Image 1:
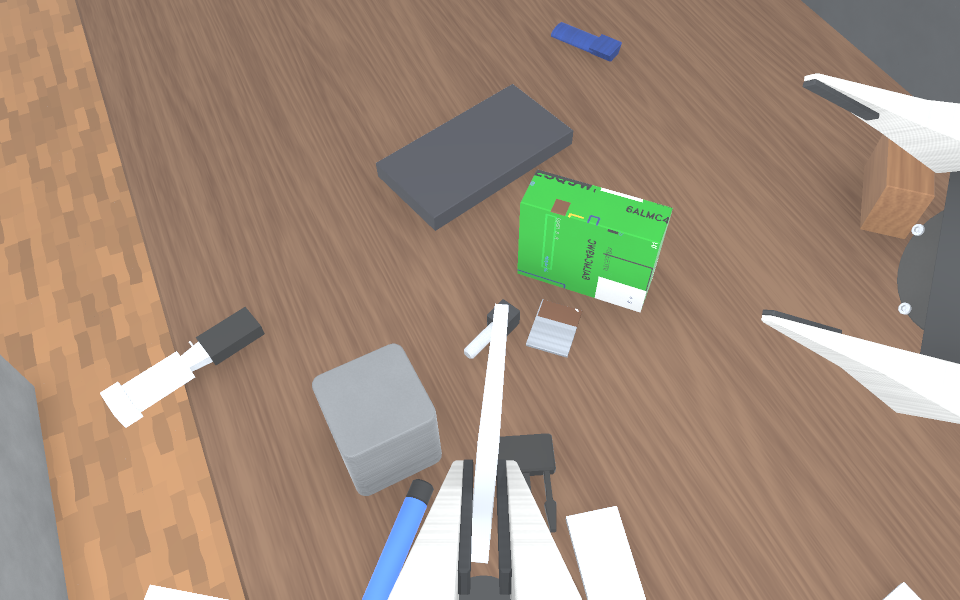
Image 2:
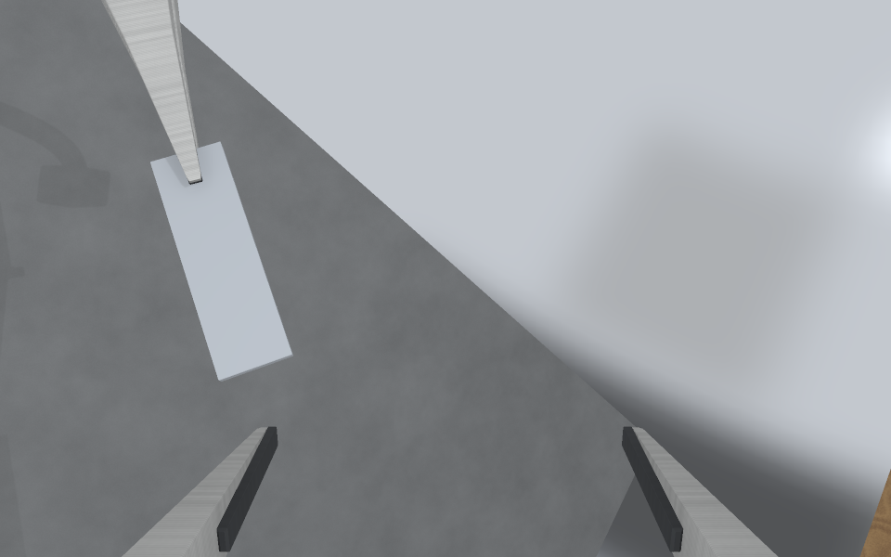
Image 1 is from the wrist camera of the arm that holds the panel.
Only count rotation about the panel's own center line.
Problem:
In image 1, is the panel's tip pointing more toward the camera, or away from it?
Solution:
away
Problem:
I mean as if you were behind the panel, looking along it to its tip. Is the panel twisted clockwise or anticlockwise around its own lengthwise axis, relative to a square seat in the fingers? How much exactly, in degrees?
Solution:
clockwise, 4 degrees
